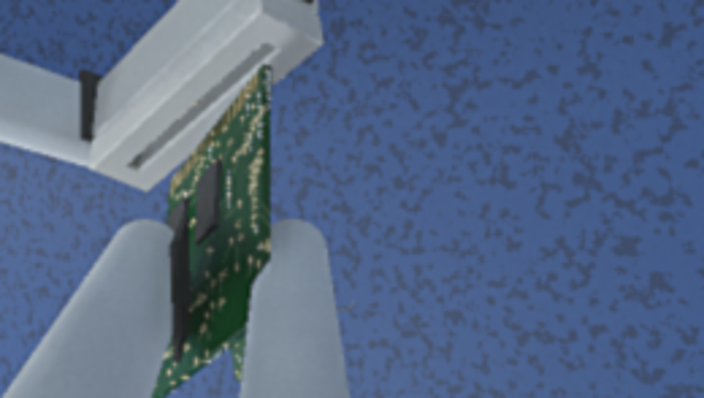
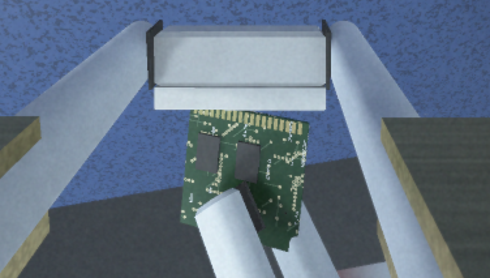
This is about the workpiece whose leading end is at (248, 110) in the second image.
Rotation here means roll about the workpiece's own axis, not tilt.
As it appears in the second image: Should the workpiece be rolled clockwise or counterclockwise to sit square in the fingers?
Clockwise
